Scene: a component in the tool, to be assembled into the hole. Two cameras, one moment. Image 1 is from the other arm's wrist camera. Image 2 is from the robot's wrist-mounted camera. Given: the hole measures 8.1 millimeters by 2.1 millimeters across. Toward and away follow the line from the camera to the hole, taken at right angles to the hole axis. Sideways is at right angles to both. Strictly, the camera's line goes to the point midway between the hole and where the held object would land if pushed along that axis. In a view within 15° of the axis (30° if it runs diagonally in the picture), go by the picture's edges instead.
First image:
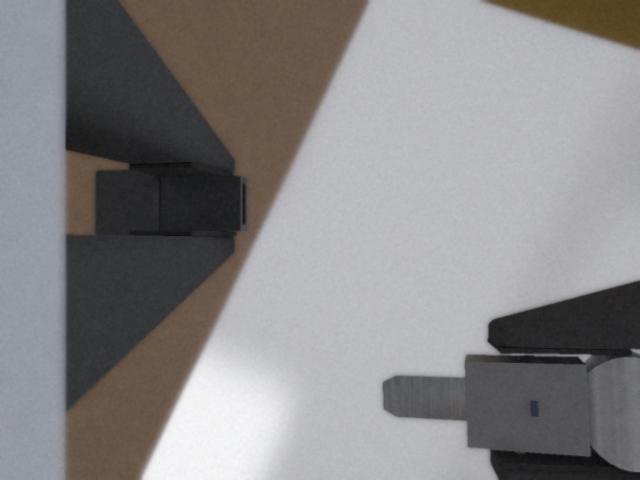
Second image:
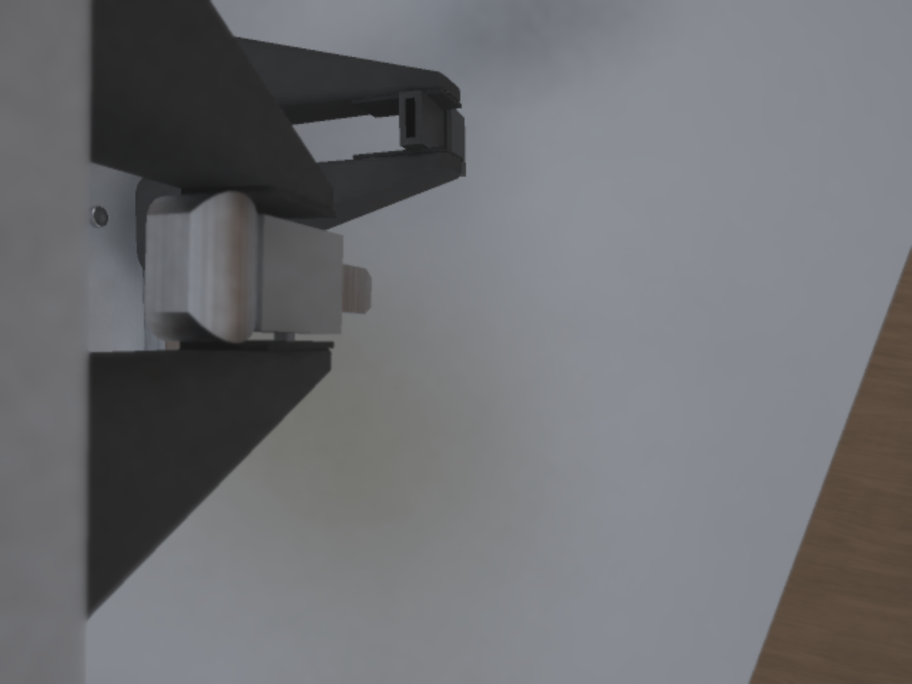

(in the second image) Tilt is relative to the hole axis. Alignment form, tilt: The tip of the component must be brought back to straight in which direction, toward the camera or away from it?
The tip must be brought back 8° away from the camera.
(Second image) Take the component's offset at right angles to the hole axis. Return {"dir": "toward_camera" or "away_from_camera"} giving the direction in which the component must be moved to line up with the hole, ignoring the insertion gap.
{"dir": "away_from_camera"}
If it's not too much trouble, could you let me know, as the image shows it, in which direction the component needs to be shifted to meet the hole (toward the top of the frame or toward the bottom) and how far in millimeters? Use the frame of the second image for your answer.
Toward the top of the frame, 33 mm
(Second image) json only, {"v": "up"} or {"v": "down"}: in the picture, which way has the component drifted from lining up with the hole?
{"v": "down"}
